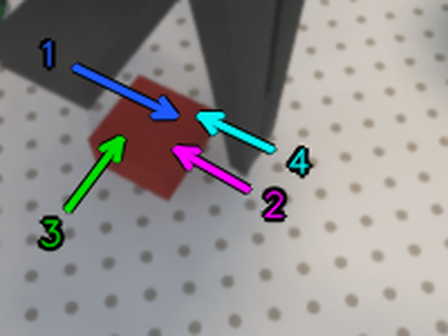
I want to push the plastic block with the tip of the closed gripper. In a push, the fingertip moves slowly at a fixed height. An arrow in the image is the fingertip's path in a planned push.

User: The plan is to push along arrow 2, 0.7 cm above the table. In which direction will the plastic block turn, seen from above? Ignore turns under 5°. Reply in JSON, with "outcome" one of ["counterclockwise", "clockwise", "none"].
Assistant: {"outcome": "none"}

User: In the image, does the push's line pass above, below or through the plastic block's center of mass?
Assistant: Through it

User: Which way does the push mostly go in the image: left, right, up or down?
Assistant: left

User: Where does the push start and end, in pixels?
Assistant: From [247, 189] to [177, 149]
